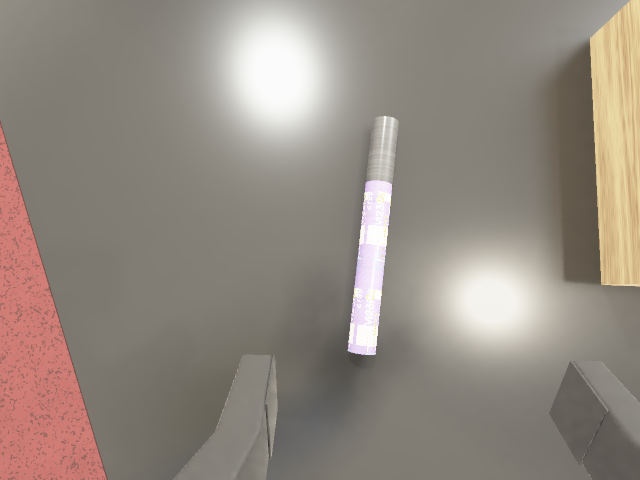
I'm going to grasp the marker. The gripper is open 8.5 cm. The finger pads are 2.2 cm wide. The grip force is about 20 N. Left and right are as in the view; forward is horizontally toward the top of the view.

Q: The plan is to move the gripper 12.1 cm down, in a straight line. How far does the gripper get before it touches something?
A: About 11.5 cm

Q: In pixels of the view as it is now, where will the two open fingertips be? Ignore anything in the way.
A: (298, 337) and (440, 340)

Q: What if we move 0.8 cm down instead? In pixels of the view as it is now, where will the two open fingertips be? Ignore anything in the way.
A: (279, 377) and (543, 382)

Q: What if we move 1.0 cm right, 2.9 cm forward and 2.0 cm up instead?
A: (309, 286) and (633, 292)
